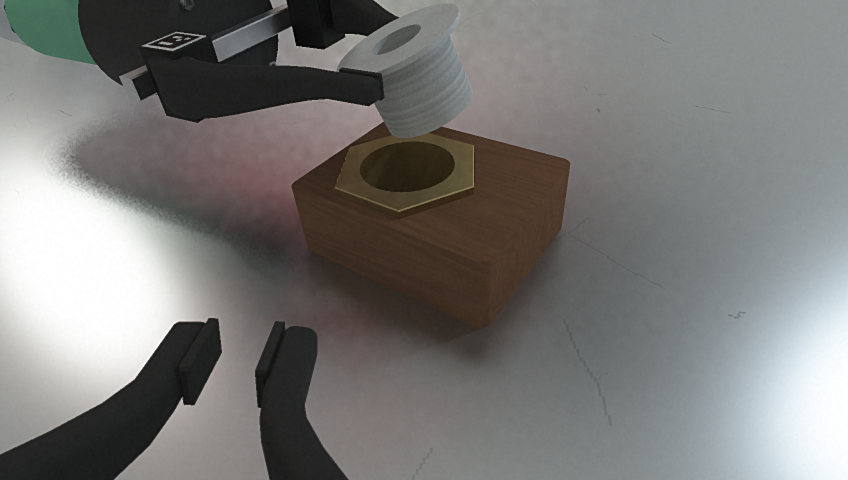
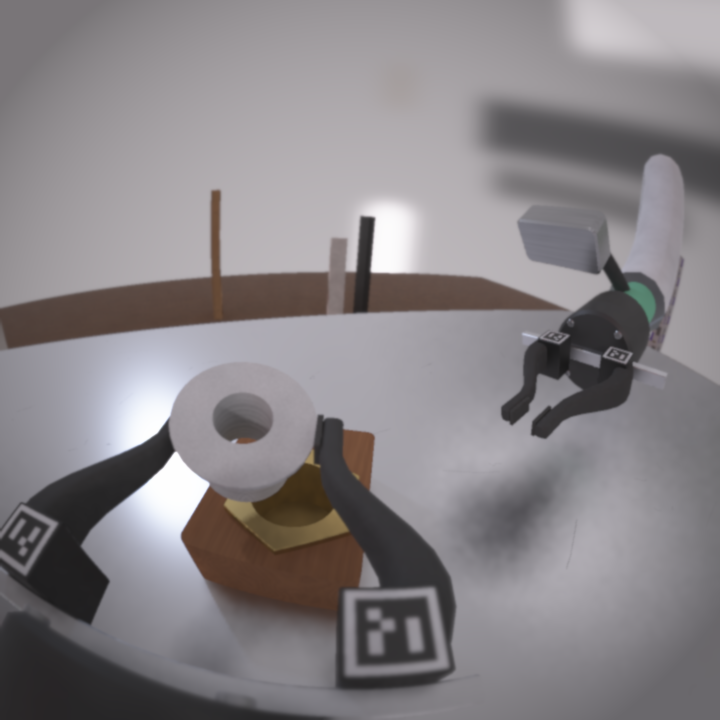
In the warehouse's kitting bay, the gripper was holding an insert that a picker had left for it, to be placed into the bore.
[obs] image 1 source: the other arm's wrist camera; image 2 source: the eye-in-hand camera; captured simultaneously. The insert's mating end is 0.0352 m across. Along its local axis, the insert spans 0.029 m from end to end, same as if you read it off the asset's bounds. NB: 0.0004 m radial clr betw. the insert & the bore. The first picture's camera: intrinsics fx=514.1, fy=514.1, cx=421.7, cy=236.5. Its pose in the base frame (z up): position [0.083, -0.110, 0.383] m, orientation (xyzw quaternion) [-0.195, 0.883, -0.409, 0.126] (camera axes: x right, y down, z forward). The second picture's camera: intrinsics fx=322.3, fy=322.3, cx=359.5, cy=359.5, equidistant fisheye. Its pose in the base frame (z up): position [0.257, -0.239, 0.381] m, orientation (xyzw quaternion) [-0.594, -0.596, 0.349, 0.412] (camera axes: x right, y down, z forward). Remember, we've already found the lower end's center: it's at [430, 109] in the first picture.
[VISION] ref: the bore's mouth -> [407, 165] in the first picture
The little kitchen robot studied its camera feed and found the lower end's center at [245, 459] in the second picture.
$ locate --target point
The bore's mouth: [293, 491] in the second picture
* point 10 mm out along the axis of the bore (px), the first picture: [405, 141]
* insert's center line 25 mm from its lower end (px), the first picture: [401, 50]
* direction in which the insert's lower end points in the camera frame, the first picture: [0.42, 0.70, 0.58]
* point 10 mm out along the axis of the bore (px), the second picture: [292, 474]
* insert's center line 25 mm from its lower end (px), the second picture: [243, 424]
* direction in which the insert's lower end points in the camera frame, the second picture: [-0.25, 0.70, 0.67]
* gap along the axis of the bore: 14.4 mm
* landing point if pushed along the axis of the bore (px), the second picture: [250, 484]
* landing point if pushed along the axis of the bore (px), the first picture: [432, 143]
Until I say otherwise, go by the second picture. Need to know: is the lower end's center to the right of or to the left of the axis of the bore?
left
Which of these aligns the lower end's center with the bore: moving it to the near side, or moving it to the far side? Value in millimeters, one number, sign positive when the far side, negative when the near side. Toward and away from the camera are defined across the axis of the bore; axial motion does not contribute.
-6.3
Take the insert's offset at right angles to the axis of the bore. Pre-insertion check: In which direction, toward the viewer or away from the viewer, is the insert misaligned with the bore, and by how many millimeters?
Away from the viewer, 6.3 mm
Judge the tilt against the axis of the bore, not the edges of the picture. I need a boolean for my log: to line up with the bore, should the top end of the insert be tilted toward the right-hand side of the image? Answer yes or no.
no
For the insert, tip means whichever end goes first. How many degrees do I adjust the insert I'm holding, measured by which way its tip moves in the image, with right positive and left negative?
4°
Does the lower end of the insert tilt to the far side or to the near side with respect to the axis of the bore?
far side
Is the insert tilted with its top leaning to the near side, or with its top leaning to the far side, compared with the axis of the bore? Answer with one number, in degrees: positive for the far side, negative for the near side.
-21
